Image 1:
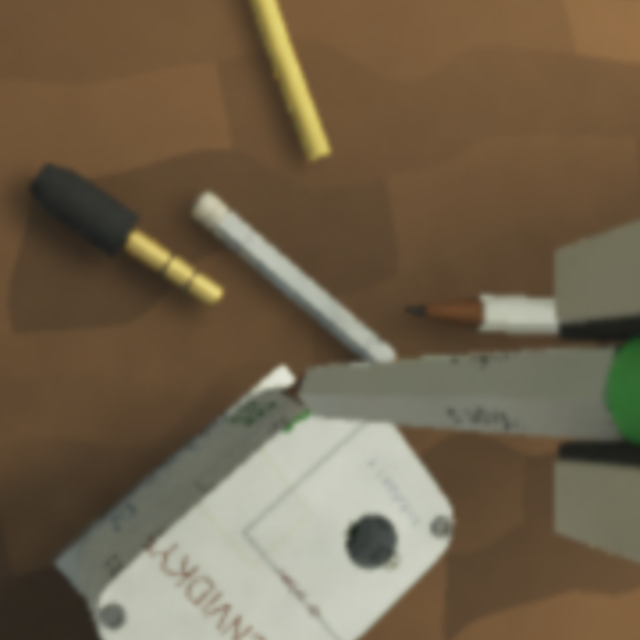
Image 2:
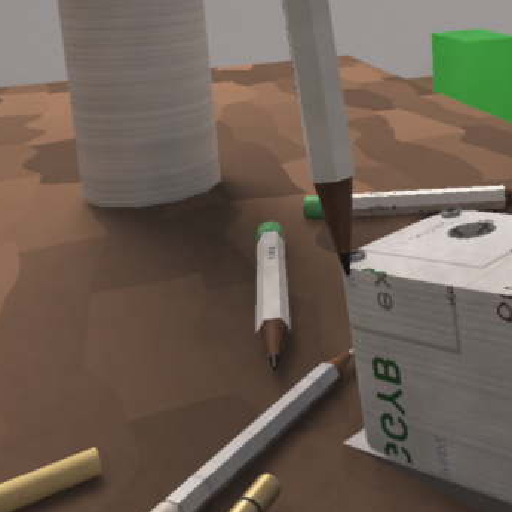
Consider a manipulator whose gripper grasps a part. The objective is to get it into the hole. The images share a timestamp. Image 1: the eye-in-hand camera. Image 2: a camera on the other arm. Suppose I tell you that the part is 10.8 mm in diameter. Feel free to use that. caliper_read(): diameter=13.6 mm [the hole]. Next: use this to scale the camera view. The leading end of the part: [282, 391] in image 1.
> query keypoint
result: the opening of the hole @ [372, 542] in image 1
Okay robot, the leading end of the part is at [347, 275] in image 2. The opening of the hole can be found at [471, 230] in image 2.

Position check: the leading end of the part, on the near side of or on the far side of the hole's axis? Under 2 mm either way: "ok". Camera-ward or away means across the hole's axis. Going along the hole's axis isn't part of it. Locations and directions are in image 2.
near side

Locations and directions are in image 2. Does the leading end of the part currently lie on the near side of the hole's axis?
yes

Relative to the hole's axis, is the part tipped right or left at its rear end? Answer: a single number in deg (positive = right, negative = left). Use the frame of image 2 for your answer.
-1

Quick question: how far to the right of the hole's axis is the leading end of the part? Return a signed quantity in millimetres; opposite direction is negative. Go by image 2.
-32.1

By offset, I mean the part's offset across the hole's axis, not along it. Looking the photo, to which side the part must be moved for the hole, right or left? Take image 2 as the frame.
Right

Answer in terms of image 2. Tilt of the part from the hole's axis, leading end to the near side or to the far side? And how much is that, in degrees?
0°
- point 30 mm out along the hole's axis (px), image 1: [437, 568]
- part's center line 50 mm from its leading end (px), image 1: [386, 391]
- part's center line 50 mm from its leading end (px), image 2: [315, 65]
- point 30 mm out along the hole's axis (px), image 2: [458, 122]
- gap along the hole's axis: 1.6 mm
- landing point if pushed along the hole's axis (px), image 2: [348, 282]
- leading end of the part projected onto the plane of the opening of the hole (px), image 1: [280, 391]
